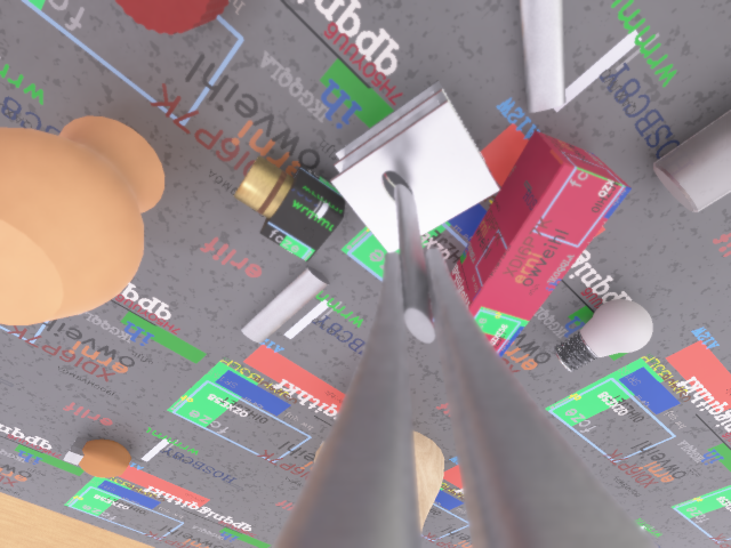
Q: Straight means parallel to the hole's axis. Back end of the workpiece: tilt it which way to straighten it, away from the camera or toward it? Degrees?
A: Toward the camera, 7°

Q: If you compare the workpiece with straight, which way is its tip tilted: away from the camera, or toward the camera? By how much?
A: Toward the camera, 7 degrees

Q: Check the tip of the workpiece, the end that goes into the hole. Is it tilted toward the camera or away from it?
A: Toward the camera

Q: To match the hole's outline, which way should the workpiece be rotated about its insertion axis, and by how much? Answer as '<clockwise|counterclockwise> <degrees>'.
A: counterclockwise 9

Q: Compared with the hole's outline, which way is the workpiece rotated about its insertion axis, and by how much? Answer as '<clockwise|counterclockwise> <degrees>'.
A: clockwise 9

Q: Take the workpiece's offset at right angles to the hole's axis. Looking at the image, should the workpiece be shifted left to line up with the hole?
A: Yes

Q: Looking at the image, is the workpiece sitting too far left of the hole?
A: No

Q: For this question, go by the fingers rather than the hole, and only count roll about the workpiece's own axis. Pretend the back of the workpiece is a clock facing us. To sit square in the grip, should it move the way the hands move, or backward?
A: It should move the way the hands move, 21°.

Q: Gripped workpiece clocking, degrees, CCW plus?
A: +21°

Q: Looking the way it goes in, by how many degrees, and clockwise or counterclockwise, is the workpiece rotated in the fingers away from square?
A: It's rotated 21° counterclockwise away from square.

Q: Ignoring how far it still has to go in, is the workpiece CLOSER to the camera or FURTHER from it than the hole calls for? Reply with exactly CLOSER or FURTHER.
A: CLOSER

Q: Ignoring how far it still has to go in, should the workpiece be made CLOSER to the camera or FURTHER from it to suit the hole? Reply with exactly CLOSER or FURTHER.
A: FURTHER

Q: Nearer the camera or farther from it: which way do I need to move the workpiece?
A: Farther from it.
